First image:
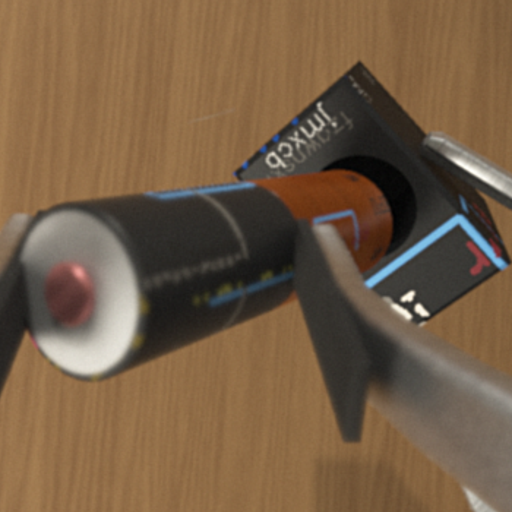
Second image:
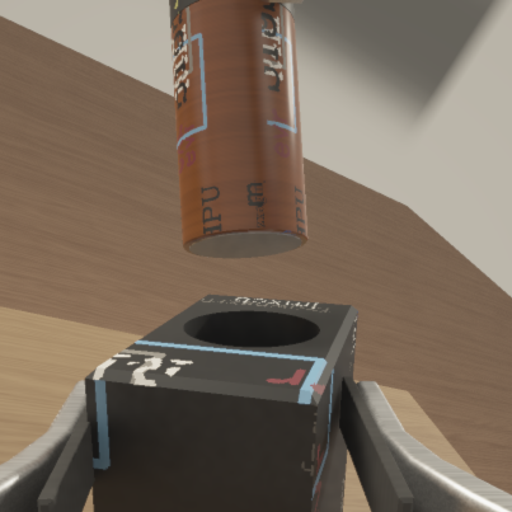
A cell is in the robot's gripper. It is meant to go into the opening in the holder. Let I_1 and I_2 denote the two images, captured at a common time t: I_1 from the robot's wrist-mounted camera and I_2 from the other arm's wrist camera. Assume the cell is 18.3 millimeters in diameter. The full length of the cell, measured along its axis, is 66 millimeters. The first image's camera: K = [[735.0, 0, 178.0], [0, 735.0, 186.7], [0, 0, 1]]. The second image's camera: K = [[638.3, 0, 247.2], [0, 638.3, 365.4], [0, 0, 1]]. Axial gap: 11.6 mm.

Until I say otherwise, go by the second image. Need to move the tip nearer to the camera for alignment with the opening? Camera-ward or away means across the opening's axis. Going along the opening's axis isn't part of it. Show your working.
The second image: tip at [245, 246], opening at [251, 327]
The first image: tip at [341, 223], opening at [359, 208]
Let g be the gap along the axis, d the offset away from the second image's camera, and s the offset to the right in the second image
s ≈ -1.1 mm
In the second image it looks 11.7 mm out along the axis: 0.96 g + 0.27 d = 11.7
In the first image it looks -2.5 mm across the axis (right is positive): -0.92 d + 0.38 s = -2.5
Solving: g = 11.6 mm, d = 2.3 mm
Answer: Yes
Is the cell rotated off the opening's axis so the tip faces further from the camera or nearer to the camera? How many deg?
20 degrees nearer
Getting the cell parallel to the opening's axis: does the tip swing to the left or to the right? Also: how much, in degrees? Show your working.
Tip at [245, 246]
30 mm back along its center line: [233, 45]
If it were straight, that would be at [249, 17]
The difference has a component of 16.5 px to the left
At about 7.16 px/mm, that's 16.5 / 7.16 = 2.3 mm
Its back end leans asin(2.3 / 30) = 4° that way, so its tip points to the right
Answer: 4 degrees left
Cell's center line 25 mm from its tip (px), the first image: [269, 241]
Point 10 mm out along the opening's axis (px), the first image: [356, 223]
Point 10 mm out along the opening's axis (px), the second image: [253, 260]
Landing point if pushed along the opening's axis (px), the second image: [244, 323]
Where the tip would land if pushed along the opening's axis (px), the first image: [346, 206]
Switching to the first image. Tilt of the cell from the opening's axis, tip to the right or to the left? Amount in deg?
20 degrees right
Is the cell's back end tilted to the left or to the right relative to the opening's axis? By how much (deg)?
20 degrees left
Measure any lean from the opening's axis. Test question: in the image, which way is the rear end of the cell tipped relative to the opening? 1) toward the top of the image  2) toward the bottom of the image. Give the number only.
1
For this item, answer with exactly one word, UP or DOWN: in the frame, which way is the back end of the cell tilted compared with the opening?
UP
